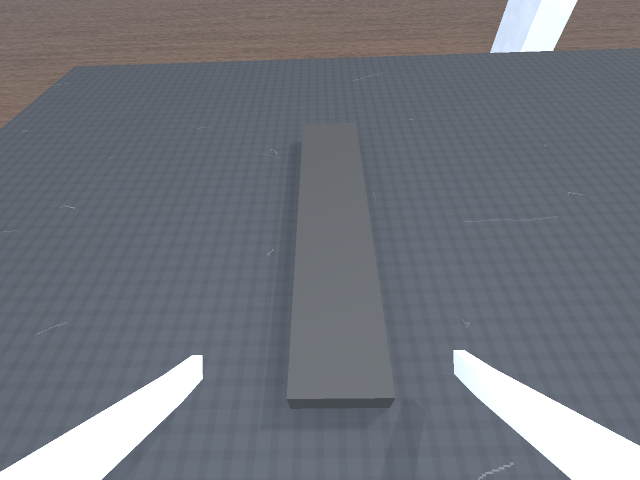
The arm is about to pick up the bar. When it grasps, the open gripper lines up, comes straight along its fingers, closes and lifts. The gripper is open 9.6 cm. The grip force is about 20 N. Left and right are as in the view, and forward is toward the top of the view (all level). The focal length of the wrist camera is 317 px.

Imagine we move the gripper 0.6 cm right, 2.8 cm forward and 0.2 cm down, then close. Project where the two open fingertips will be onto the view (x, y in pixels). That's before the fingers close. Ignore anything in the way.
[232, 304] and [449, 299]

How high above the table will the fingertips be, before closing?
1.9 cm

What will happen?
The fingers miss it, and close on air.

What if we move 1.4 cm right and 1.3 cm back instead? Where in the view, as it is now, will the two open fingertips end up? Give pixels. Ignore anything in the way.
[234, 402] and [504, 397]

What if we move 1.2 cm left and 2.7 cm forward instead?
[190, 305] and [409, 300]

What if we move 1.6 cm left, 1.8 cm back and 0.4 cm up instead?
[139, 416] and [423, 411]

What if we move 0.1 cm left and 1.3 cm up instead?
[187, 356] and [461, 350]

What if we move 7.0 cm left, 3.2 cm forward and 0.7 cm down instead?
[75, 304] and [279, 299]
